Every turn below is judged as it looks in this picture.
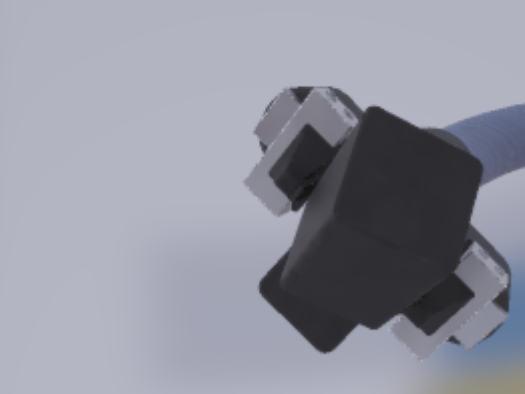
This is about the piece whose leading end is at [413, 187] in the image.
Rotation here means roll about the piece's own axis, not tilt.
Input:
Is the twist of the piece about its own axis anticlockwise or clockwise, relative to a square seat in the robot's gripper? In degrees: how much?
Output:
Anticlockwise, 24°
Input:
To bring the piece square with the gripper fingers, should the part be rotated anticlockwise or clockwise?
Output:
Clockwise
